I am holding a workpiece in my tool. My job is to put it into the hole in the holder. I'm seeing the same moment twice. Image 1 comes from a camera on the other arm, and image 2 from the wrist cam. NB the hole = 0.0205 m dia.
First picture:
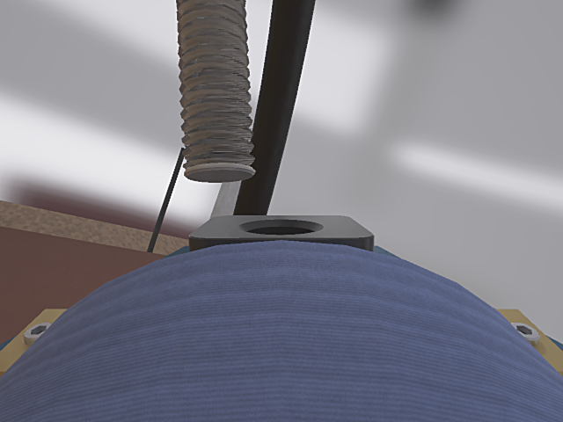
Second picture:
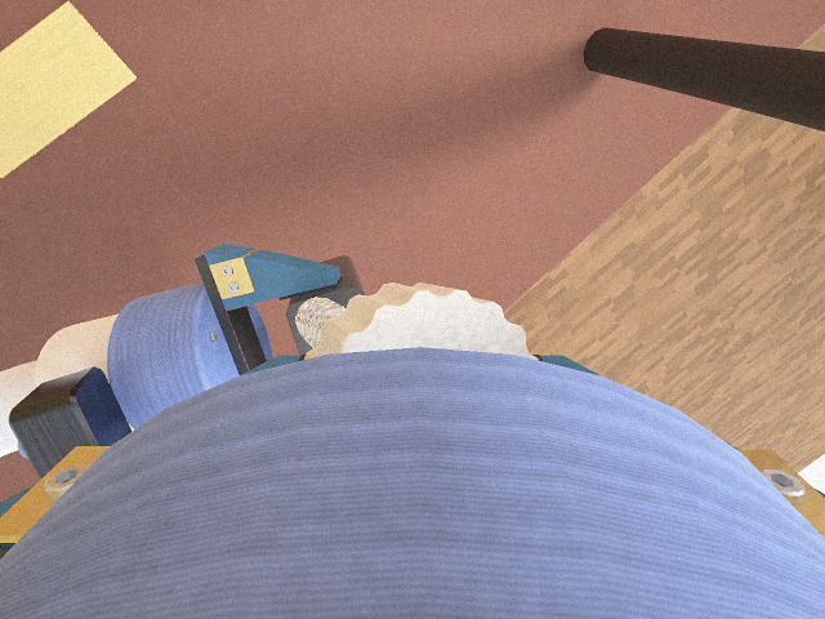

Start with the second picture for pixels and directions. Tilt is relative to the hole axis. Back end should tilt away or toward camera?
away
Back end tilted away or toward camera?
toward
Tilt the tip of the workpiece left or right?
Right
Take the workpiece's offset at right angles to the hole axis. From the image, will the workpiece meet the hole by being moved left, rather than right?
No
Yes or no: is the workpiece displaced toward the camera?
Yes
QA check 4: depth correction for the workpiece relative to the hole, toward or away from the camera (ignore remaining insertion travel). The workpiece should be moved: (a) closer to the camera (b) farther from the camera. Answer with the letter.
b
